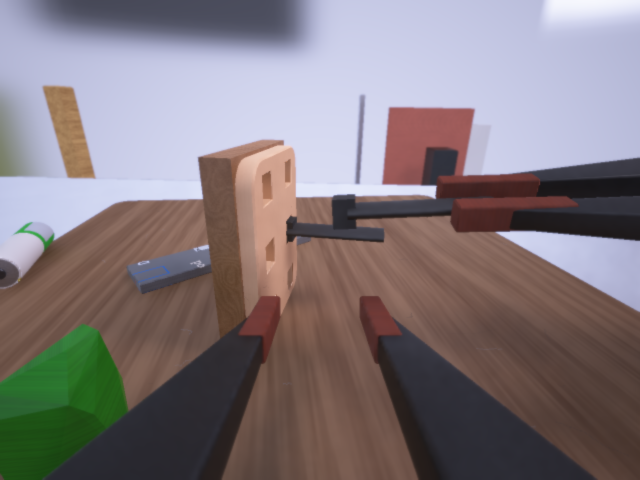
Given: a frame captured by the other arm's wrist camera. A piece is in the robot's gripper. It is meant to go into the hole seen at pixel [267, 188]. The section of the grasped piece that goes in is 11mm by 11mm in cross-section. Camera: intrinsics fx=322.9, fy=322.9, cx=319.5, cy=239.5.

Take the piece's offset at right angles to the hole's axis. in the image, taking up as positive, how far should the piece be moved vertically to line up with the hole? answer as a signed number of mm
+7.7 mm
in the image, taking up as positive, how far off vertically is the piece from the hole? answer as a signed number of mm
-7.7 mm
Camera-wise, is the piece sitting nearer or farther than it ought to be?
nearer
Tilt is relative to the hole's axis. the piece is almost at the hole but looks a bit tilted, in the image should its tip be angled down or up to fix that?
its tip should be angled up.
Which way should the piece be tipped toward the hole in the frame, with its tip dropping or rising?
rising
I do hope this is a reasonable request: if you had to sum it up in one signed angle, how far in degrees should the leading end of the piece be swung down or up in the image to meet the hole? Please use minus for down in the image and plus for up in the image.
+6°
